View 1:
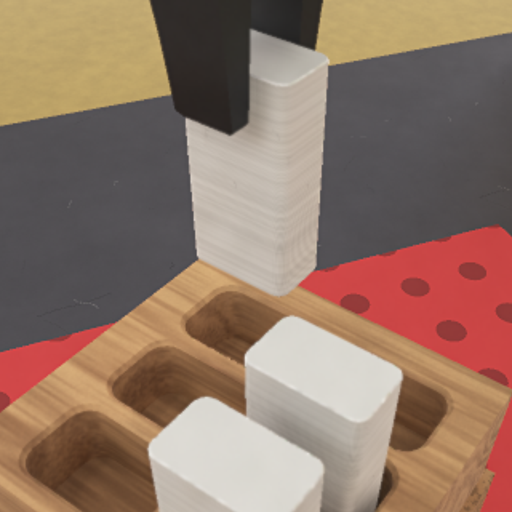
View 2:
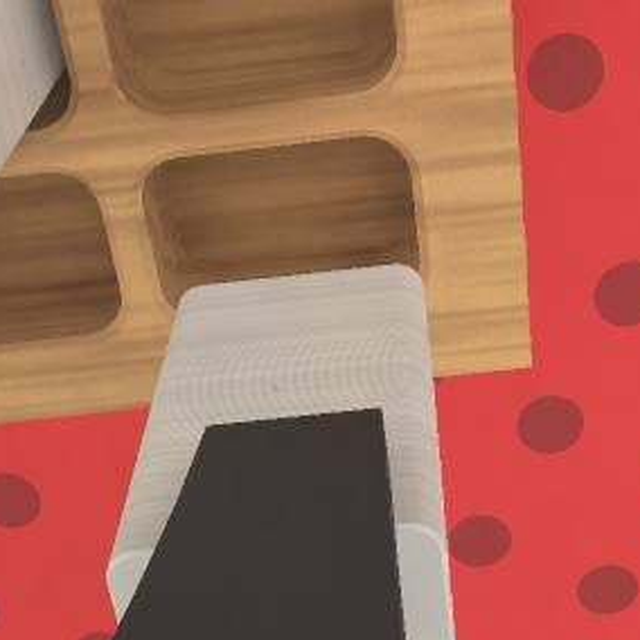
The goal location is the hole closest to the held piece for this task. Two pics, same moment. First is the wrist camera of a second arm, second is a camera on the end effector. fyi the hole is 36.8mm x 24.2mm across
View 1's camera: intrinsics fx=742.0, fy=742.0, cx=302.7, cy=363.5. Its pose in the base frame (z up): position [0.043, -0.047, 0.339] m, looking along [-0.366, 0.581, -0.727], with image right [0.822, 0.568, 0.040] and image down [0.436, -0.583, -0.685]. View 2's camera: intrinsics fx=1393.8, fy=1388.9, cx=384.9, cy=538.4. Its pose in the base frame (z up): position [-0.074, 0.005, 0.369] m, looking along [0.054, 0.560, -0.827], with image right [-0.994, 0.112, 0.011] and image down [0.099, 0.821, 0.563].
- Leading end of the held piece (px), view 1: (255, 260)
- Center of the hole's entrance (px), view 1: (251, 328)
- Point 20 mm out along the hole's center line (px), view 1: (250, 276)
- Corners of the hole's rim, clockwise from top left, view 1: (176, 325), (227, 282), (326, 332), (277, 381)
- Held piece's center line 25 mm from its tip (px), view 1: (255, 184)
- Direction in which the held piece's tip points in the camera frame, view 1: [-0.04, 0.68, 0.73]
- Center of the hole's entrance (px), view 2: (282, 236)
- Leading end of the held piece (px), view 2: (307, 340)
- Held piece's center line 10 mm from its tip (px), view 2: (304, 376)
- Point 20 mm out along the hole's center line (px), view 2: (274, 297)
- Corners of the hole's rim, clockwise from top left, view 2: (131, 165), (406, 134), (424, 302), (168, 330)
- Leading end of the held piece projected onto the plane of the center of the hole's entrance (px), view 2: (312, 278)
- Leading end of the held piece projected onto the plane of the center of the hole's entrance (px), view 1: (256, 312)

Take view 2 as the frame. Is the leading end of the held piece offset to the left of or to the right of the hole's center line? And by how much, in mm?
Right, 4.7 mm

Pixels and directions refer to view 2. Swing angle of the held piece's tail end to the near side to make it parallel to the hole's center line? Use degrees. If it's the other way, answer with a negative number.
0

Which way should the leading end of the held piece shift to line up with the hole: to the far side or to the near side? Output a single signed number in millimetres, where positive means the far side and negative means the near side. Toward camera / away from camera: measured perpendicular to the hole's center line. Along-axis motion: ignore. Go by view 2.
-5.7

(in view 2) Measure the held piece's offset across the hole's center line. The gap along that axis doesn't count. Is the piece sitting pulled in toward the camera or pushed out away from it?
Pushed out away from the camera, 5.7 mm.
